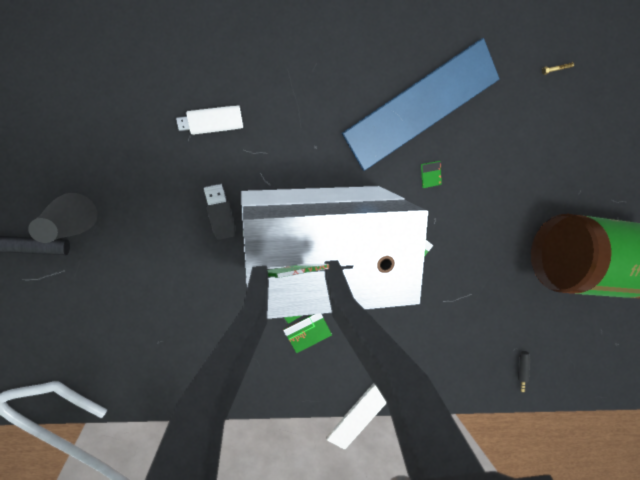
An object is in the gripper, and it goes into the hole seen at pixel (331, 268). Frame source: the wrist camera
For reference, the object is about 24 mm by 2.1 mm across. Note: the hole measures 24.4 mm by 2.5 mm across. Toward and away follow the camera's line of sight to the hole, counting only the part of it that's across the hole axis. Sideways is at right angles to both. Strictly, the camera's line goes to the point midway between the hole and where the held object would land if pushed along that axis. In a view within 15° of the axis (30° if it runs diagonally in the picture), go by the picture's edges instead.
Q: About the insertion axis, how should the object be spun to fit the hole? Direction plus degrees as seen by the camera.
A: CW 3.5°

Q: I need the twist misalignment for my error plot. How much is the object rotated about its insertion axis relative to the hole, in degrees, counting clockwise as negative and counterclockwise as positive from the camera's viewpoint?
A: 3.5°

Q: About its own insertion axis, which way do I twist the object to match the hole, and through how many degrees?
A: Clockwise, through 3.5 degrees.

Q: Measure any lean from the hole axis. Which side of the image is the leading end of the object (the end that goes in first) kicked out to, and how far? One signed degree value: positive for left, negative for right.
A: 17.2°

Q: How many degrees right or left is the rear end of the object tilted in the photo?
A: 17.2° right.

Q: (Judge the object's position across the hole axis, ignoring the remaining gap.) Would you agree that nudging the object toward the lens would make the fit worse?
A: Yes

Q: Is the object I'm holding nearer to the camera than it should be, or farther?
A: It's nearer than it should be.

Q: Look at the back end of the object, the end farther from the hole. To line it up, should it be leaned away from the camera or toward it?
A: Away

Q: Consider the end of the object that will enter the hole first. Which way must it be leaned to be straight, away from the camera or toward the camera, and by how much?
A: Toward the camera, 14.2°

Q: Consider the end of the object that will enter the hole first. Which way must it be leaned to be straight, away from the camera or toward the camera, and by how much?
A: Toward the camera, 14.2°

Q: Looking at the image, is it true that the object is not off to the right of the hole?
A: Yes
